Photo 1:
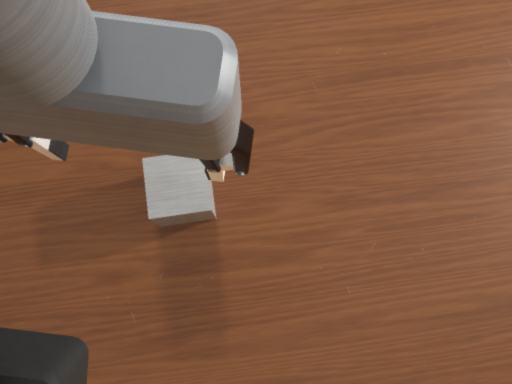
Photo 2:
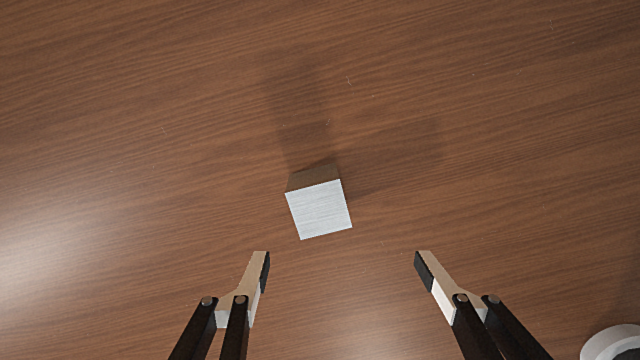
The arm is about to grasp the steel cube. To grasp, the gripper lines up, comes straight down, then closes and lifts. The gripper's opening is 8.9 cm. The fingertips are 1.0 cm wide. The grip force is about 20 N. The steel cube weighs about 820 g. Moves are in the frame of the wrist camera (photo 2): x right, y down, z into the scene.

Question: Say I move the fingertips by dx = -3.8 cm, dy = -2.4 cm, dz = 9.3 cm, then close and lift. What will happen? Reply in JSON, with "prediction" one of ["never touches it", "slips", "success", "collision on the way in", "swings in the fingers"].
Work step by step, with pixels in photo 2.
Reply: Open fingertips: (248, 204) and (341, 205)
Their height above the table: 1.9 cm
Way in: a finger hits the steel cube at (345, 213).
Answer: {"prediction": "collision on the way in"}

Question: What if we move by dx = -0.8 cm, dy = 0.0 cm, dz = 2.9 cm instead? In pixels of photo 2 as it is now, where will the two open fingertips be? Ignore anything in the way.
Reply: (266, 246) and (389, 246)

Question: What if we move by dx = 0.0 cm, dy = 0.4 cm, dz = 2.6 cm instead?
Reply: (276, 253) and (401, 253)

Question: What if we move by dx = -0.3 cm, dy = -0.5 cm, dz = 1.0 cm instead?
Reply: (268, 246) and (404, 245)

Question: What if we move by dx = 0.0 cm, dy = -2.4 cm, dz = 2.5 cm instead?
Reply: (276, 214) and (402, 214)
